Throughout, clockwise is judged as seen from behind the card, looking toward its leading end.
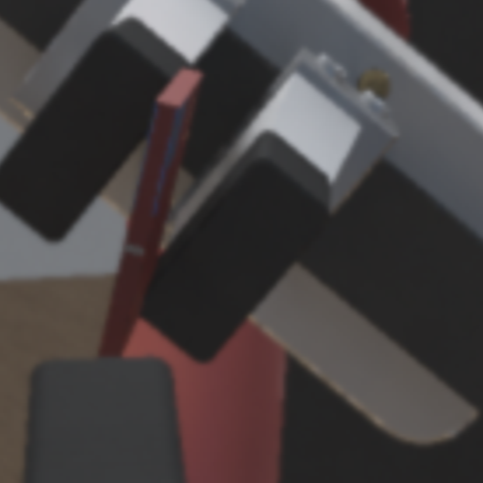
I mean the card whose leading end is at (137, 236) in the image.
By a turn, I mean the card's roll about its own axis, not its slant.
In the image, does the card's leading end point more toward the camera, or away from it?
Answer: Toward
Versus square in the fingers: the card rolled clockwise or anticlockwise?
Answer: Clockwise
